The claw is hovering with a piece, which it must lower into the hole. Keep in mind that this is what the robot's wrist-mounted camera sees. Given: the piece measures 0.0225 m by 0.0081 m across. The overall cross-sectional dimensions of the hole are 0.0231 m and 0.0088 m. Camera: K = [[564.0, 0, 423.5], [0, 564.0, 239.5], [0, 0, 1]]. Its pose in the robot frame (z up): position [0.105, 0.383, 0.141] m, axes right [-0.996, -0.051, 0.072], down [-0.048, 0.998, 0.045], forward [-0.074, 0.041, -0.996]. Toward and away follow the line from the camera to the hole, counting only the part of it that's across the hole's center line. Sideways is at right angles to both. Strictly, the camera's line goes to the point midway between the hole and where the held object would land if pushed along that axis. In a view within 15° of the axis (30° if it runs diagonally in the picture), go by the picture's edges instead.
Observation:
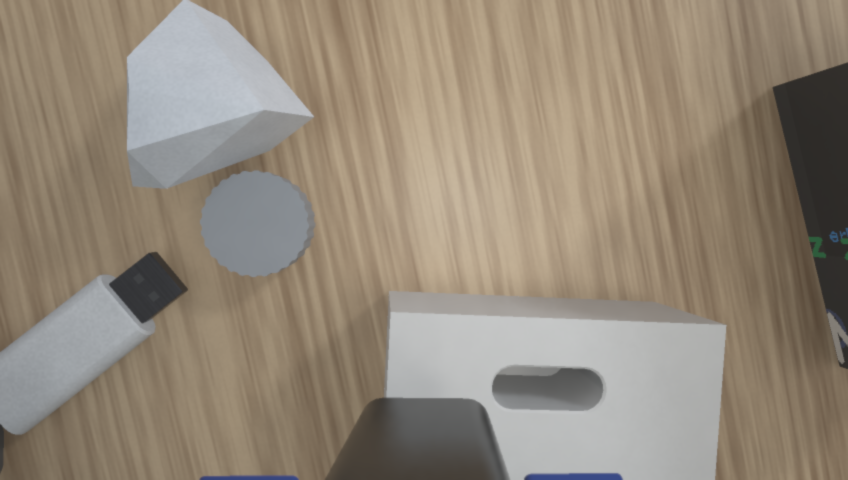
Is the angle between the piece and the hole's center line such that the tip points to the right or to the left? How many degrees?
2 degrees right

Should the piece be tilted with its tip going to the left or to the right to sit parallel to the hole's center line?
left

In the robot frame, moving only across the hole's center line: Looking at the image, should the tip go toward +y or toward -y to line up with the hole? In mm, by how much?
1.9 mm -y

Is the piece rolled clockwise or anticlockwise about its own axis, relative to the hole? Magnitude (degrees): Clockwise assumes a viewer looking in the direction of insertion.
3 degrees anticlockwise

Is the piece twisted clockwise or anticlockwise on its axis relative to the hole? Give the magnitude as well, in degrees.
3 degrees anticlockwise

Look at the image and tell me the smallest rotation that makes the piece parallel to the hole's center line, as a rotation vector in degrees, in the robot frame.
[-5, -6, 0]

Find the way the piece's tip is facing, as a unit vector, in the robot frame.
[-0.11, 0.09, -0.99]

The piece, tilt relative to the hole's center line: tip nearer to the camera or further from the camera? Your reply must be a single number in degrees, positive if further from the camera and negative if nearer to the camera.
8

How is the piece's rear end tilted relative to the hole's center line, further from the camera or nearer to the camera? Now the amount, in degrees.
8 degrees nearer

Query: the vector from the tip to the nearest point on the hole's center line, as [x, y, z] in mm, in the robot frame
[-26.0, -1.9, 0.0]

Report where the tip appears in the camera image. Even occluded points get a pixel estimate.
[425, 420]

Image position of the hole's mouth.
[548, 389]

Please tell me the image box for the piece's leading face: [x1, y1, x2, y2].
[367, 401, 483, 438]

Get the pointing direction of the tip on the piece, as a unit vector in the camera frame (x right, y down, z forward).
[0.03, 0.05, 1.00]

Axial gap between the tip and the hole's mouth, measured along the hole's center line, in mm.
13.6 mm

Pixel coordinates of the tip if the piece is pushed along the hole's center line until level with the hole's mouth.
[419, 395]
